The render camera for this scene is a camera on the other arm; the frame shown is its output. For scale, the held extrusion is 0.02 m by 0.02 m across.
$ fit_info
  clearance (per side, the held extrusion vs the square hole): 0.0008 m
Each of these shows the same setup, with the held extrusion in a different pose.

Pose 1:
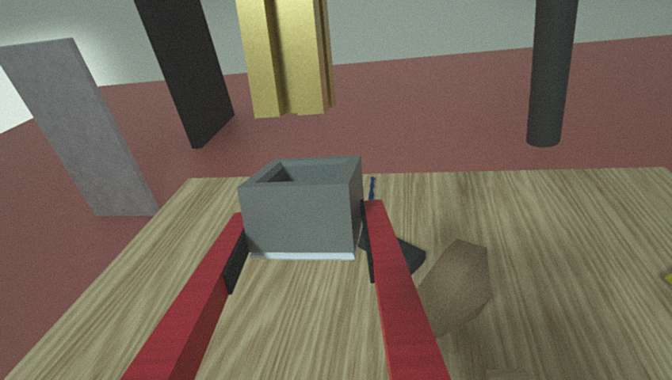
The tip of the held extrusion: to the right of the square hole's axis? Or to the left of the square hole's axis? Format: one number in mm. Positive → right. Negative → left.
0.0
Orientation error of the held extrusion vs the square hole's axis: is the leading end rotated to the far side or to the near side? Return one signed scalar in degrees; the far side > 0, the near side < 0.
0.4
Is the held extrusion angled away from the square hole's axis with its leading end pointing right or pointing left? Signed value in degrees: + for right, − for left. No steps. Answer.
0.1
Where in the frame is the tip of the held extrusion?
(298, 111)
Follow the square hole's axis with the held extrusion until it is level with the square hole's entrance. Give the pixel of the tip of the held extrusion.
(305, 169)

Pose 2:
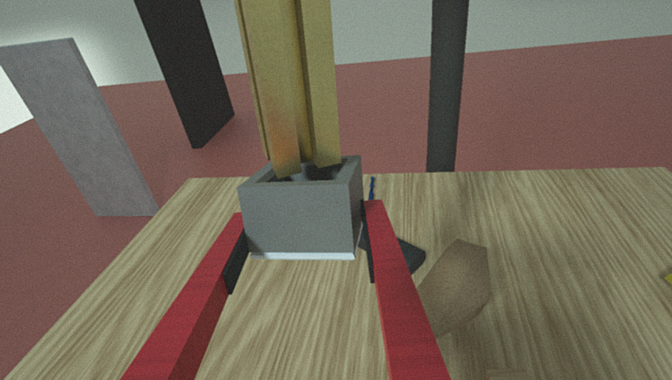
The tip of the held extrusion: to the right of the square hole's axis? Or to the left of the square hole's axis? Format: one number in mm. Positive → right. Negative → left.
-1.0
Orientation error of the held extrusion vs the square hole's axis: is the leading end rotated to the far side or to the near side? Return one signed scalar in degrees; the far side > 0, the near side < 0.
14.1
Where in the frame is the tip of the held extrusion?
(300, 156)
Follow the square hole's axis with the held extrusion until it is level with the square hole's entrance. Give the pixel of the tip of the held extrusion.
(301, 168)

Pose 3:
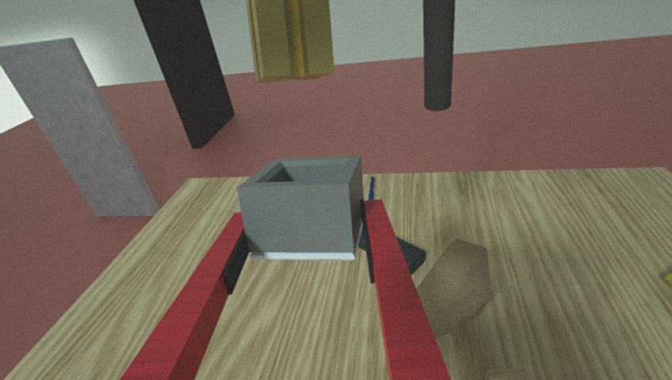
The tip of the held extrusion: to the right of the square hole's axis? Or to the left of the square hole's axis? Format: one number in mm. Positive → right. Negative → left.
-0.4
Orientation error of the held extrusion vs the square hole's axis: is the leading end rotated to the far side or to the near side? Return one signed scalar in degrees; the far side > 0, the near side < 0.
-5.3
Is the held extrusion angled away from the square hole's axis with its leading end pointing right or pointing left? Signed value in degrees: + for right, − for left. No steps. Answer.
-1.2
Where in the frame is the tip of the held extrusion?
(292, 78)
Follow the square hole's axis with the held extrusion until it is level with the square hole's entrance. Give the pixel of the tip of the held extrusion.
(303, 167)

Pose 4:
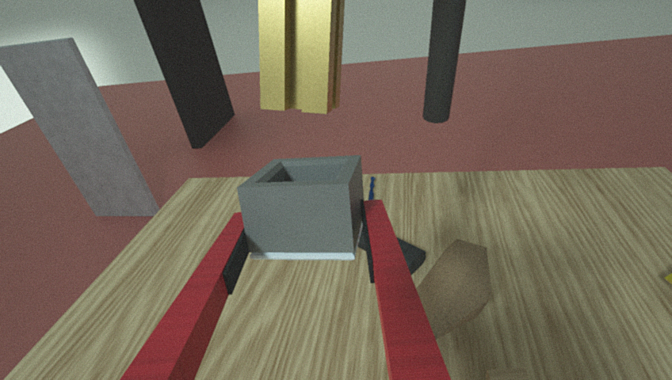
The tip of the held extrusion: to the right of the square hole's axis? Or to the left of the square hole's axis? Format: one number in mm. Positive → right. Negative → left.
1.5
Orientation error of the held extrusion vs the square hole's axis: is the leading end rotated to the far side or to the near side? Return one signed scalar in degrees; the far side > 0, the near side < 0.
1.7
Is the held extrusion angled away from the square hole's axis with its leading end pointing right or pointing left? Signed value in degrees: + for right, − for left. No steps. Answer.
-7.8
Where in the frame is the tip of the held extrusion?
(302, 107)
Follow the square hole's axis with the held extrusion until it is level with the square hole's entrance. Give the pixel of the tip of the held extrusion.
(309, 165)

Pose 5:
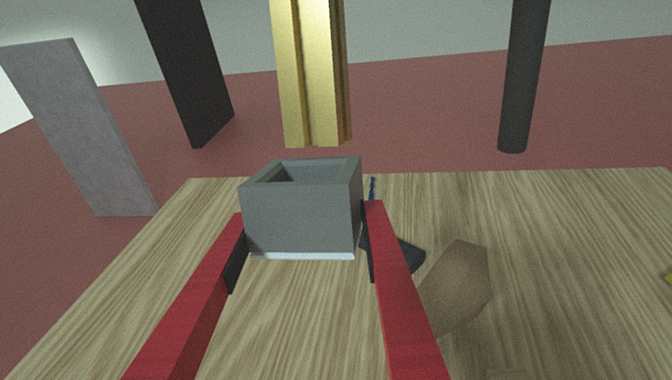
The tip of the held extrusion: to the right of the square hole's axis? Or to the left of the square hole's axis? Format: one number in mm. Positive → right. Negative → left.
6.3
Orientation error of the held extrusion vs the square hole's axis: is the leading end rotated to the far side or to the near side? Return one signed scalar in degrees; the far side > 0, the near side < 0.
-4.5
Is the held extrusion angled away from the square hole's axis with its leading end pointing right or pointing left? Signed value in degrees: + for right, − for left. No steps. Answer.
-1.1
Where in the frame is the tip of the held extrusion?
(320, 143)
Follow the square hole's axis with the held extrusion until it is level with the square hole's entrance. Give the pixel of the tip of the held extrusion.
(321, 152)

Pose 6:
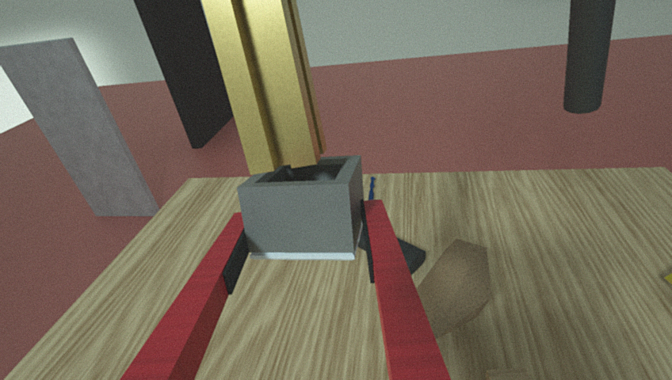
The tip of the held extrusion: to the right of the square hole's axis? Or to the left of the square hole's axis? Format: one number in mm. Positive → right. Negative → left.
-4.0
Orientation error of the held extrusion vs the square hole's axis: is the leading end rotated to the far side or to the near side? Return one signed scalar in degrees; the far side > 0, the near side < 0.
-2.0
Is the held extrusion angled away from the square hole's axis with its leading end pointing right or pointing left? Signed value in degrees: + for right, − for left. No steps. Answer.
5.9
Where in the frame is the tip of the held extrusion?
(291, 161)
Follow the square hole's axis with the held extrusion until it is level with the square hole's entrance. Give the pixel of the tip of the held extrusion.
(292, 171)

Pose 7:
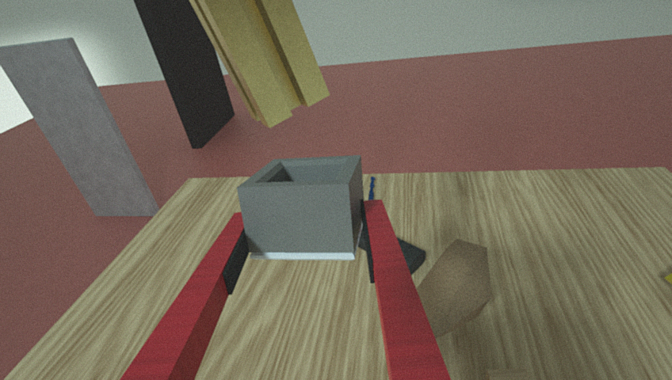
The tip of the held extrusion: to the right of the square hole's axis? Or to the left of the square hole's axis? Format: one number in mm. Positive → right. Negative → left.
-2.7
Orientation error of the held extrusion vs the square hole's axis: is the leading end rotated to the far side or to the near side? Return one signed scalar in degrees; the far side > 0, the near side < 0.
10.0
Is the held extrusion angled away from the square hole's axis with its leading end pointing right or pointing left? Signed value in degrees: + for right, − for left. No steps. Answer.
17.6
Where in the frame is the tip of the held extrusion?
(288, 107)
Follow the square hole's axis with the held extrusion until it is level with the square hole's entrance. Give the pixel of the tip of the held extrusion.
(296, 169)

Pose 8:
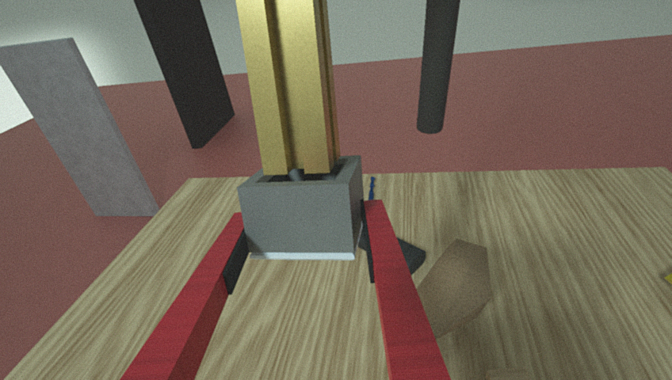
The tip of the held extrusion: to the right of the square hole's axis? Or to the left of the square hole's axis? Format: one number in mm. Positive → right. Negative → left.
0.0
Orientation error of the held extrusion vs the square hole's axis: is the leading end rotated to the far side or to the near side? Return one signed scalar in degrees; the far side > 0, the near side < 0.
0.0
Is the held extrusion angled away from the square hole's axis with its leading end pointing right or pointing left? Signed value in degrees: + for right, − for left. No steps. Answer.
0.0
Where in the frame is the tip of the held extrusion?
(304, 164)
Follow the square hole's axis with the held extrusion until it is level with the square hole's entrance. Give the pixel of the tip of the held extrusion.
(305, 169)
